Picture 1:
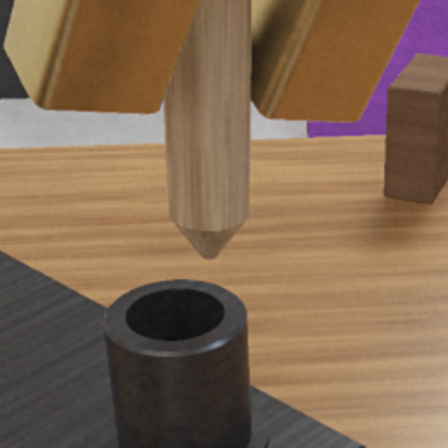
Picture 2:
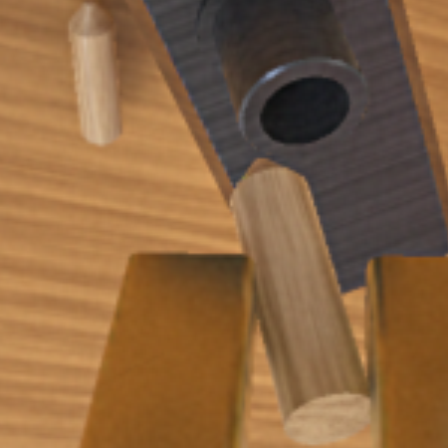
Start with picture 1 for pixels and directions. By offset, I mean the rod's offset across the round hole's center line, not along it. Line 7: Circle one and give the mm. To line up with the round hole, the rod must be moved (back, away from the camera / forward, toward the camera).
Forward, toward the camera, 6.0 mm

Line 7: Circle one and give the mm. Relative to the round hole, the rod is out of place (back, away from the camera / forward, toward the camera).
Back, away from the camera, 6.0 mm

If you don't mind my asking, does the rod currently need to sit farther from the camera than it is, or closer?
closer

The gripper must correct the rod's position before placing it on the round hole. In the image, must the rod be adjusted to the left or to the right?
To the left

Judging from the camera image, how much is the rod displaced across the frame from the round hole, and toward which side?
4.5 mm toward the right

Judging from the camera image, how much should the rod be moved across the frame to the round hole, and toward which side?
4.5 mm toward the left

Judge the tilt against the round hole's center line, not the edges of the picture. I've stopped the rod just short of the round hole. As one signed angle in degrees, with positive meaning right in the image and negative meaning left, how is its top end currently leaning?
2°

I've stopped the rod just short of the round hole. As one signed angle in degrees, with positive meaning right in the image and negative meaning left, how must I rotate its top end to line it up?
-2°
